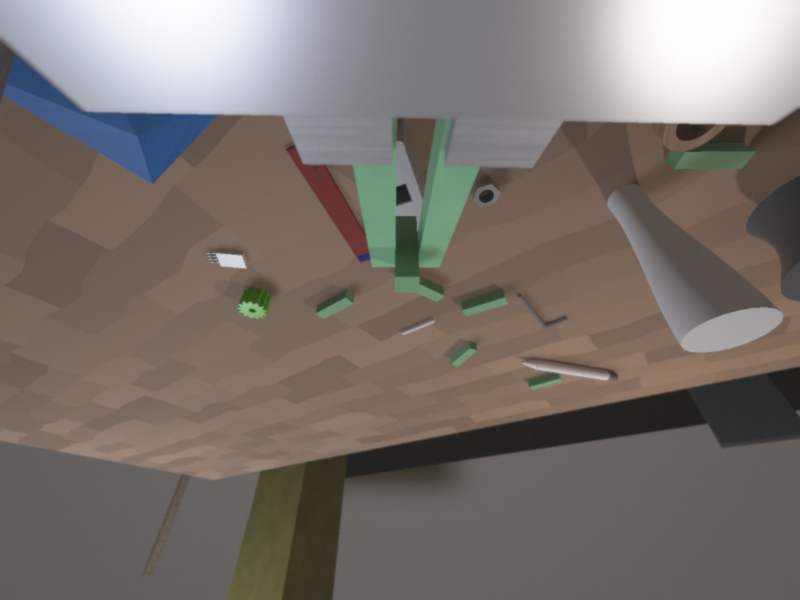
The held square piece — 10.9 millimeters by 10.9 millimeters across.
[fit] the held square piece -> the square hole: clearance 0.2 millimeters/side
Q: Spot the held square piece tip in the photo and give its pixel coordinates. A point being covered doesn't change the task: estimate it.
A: [405, 224]
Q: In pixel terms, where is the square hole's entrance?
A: [399, 195]
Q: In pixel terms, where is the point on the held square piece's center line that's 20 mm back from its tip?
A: [406, 250]
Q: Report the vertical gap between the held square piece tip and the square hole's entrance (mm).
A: 26.8
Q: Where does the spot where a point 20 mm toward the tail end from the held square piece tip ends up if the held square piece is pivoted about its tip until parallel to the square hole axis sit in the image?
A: [405, 249]
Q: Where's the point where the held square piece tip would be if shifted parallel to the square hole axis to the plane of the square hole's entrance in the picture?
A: [405, 196]
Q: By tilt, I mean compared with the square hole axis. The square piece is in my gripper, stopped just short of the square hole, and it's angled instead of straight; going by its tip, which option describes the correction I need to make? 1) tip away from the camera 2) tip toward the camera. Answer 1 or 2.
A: 1
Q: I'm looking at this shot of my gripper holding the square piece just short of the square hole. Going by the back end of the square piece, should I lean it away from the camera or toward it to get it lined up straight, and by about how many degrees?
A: Toward the camera, 2°
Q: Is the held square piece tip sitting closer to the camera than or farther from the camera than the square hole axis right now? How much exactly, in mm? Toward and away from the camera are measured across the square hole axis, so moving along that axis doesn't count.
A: 0.4 mm farther
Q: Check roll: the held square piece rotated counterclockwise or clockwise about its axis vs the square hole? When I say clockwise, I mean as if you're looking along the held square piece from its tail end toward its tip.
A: Clockwise
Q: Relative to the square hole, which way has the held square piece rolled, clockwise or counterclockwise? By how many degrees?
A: 21° clockwise
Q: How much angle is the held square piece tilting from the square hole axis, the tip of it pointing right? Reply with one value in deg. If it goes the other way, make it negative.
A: -1
